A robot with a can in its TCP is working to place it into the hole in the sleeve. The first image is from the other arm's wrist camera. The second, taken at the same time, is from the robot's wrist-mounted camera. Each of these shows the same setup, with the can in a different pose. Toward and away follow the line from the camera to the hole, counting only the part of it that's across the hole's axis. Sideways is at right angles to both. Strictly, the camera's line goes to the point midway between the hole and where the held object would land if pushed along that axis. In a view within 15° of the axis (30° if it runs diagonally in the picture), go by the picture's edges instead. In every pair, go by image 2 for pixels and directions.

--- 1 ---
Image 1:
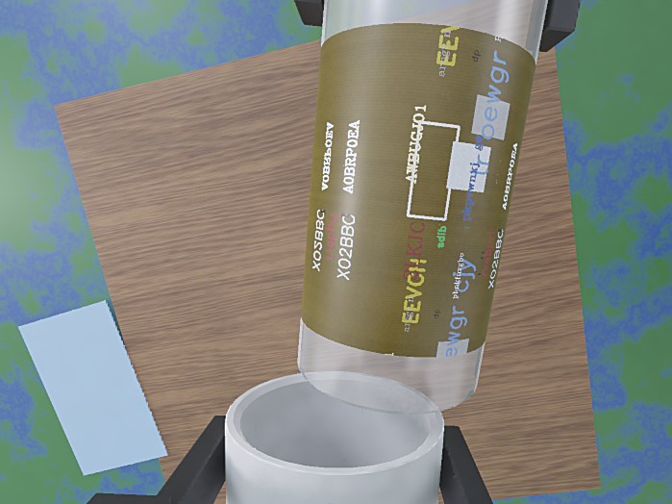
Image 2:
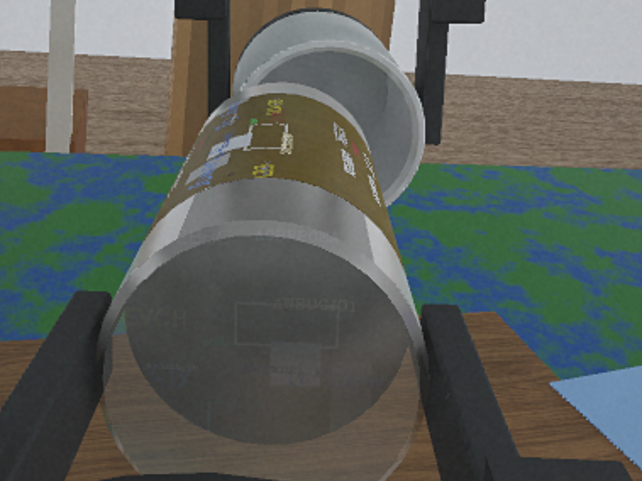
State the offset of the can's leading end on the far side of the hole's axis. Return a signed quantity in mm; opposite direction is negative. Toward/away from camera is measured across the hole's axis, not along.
+4.3
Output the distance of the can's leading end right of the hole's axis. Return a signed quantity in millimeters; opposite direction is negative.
-17.2
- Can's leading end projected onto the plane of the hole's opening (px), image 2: x=280, y=155

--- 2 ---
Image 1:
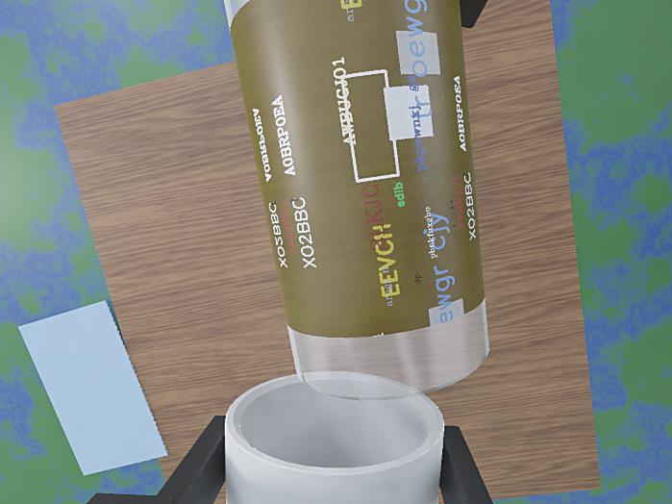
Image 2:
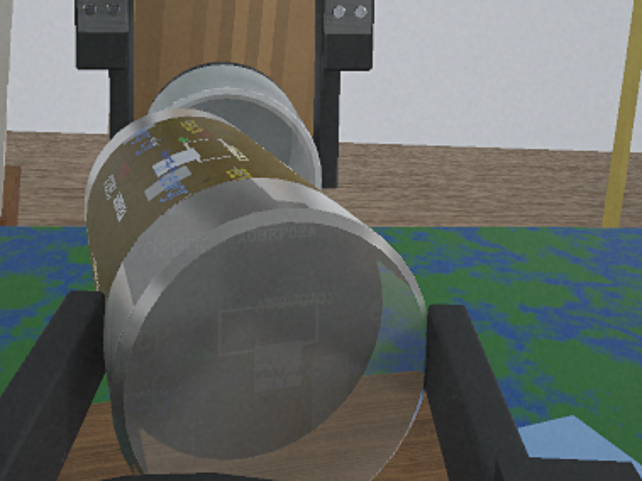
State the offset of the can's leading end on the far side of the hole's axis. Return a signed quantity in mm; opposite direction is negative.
-1.6
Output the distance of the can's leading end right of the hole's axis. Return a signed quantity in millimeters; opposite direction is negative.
-17.0
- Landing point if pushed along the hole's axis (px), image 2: x=179, y=179

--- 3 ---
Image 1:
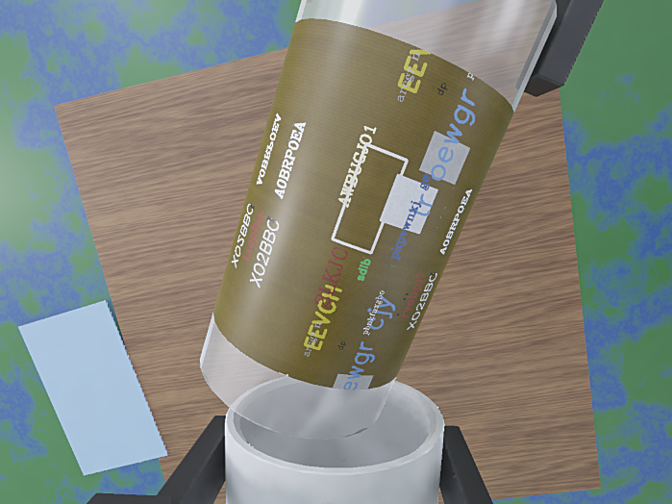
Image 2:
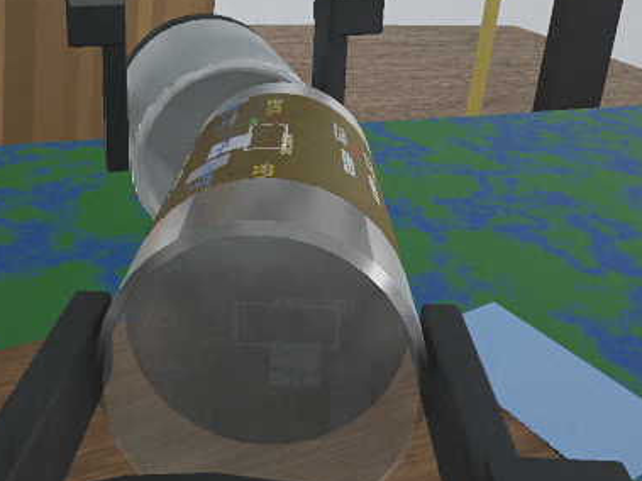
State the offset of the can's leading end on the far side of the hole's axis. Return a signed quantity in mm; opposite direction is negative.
+8.0
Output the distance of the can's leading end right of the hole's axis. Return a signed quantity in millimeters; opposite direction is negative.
+12.2
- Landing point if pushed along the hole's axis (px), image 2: x=274, y=156

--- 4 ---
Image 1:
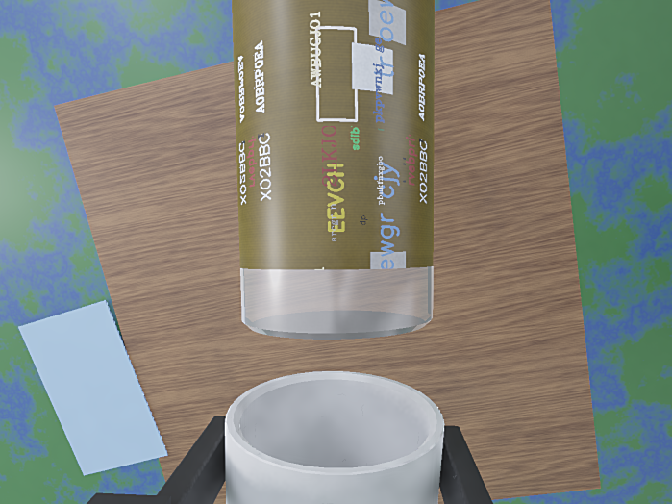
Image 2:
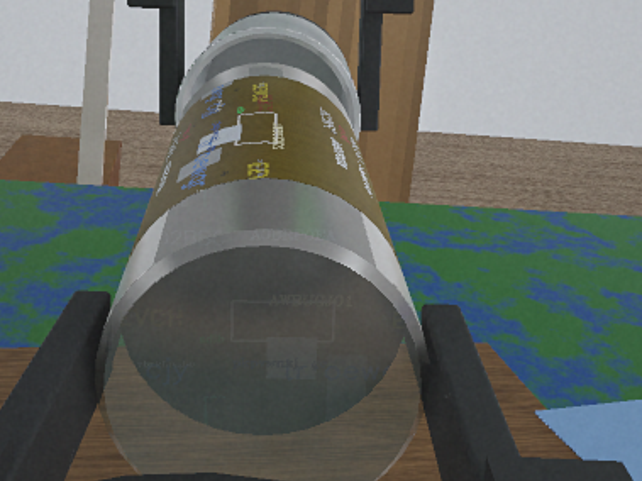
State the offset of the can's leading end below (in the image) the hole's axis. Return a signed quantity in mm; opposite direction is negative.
+2.7
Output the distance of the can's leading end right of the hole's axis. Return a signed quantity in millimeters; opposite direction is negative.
+0.5
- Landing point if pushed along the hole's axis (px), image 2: x=268, y=126

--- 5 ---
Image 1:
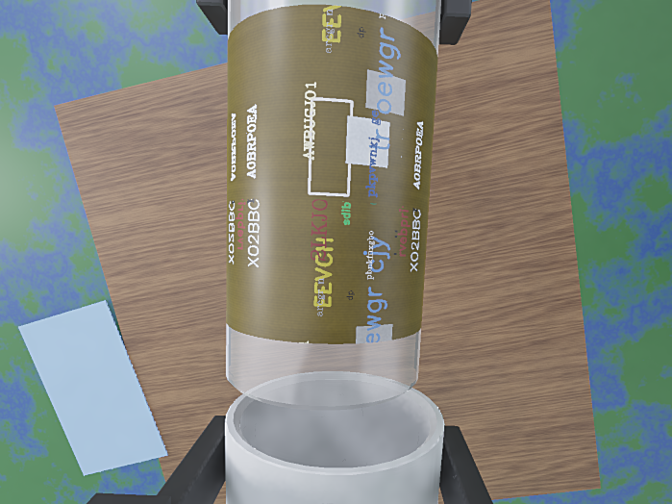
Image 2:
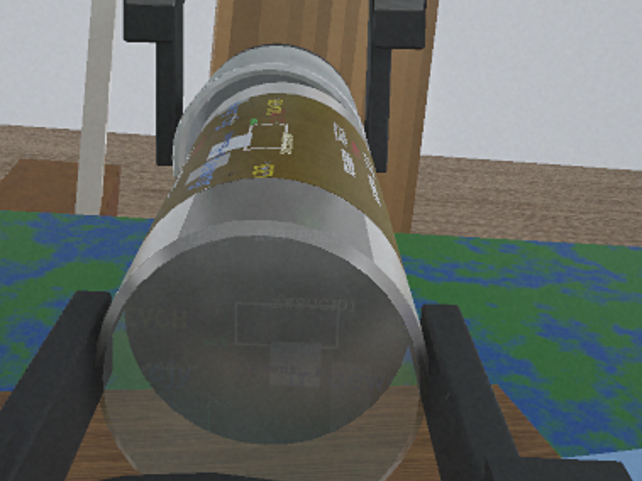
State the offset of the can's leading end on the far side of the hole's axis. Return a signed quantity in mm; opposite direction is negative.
-1.3
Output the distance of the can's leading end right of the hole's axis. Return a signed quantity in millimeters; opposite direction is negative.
+4.4
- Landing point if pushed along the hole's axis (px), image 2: x=282, y=158
